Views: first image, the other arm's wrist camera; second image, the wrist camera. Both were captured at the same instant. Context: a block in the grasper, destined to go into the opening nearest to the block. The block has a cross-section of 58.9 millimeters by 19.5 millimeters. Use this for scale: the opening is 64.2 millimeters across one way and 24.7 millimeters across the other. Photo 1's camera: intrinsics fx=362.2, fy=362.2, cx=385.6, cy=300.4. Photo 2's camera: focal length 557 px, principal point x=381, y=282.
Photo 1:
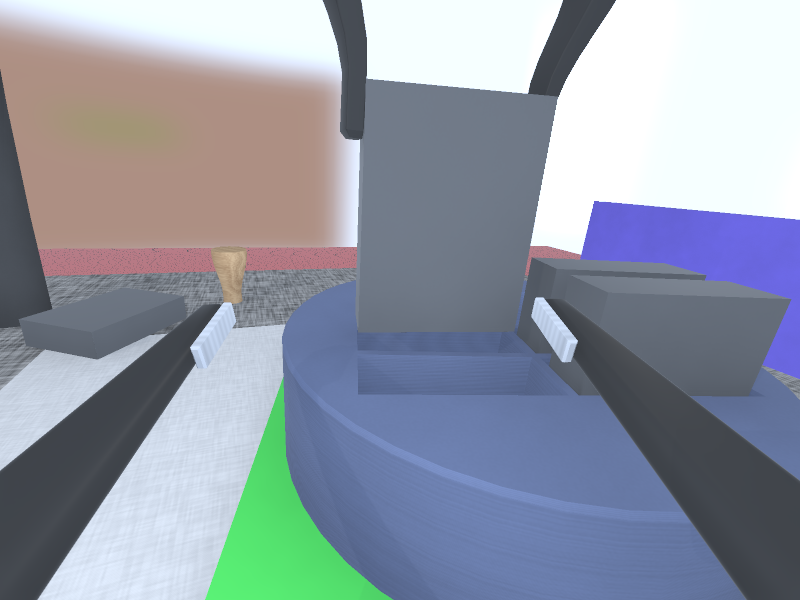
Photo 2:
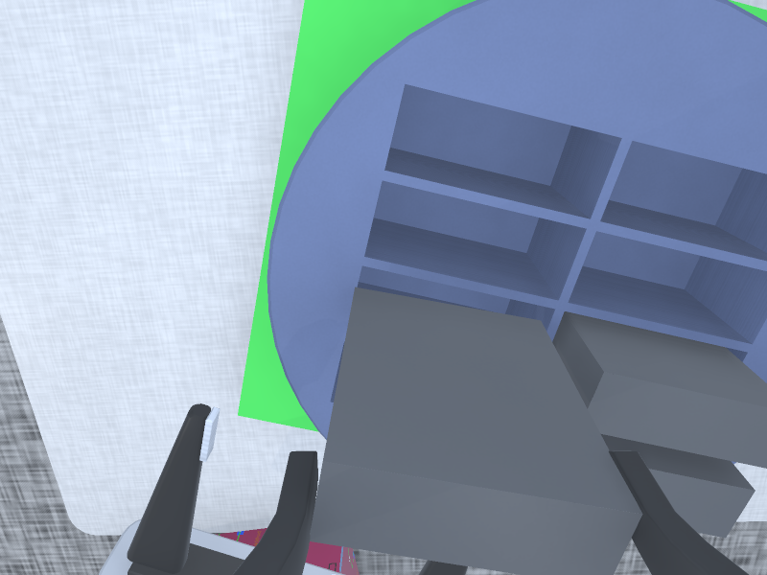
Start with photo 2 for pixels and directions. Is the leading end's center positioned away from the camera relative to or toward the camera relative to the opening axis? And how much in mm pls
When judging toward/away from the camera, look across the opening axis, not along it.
toward, 0.7 mm
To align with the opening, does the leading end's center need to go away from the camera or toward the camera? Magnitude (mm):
away, 0.7 mm
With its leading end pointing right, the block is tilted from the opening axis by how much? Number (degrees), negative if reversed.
1
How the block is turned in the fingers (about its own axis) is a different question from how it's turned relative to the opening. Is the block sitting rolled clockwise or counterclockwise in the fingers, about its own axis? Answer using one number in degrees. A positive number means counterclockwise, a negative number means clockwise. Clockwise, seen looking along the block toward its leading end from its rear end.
-10
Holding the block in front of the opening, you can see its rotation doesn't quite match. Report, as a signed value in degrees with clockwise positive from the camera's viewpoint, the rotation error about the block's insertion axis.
-3 degrees
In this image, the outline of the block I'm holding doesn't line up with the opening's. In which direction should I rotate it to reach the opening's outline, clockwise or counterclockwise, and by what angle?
Clockwise, 3°.
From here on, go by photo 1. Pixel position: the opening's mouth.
x=437, y=337
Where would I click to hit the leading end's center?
x=432, y=321
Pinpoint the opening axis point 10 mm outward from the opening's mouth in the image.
x=440, y=314
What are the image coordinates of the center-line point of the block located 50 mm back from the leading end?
x=445, y=188
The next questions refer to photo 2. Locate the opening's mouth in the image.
x=449, y=321
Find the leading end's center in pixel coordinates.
x=441, y=331
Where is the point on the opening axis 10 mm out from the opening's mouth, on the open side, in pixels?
x=452, y=335
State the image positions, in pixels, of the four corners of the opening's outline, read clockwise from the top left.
x=362, y=265, x=555, y=309, x=530, y=373, x=346, y=333
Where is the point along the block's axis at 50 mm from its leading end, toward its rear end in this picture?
x=456, y=430
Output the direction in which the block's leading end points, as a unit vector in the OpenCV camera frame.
[0.03, -0.39, 0.92]
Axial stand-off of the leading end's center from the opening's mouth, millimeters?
7.1 mm
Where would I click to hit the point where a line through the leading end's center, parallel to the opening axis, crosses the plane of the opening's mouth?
x=439, y=321
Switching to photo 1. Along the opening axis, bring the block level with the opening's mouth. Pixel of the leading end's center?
x=430, y=338
